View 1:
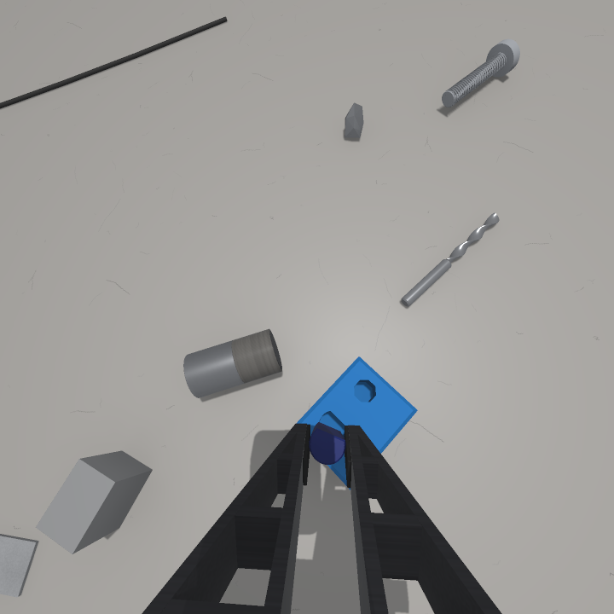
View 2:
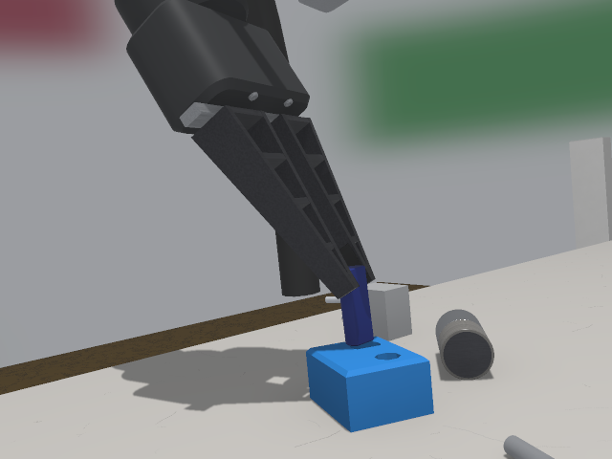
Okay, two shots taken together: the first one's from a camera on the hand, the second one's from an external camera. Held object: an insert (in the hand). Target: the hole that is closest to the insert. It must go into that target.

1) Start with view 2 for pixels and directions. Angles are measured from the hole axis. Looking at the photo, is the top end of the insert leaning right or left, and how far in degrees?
Left, 2°

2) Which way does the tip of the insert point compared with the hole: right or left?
Right

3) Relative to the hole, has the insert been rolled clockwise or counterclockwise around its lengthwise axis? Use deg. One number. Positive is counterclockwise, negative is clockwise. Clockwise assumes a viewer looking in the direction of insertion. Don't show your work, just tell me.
23

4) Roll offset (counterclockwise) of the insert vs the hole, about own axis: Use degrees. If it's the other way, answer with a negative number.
23

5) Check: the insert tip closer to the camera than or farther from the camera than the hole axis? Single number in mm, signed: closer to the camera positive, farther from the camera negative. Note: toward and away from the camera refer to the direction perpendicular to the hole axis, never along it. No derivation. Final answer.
-4.6
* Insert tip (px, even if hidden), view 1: [326, 434]
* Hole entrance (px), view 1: [333, 425]
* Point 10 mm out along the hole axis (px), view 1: [333, 426]
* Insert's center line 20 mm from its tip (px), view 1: [327, 439]
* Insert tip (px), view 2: [360, 342]
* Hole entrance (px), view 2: [365, 345]
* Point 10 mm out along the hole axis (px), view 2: [363, 324]
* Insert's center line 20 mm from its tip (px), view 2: [355, 302]
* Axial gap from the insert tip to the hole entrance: 0.4 mm
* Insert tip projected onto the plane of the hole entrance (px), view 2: [360, 343]
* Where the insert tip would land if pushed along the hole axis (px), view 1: [326, 434]

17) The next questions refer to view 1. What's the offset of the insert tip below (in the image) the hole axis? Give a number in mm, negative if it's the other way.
3.9

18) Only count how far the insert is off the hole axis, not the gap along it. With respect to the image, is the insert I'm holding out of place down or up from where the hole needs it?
down
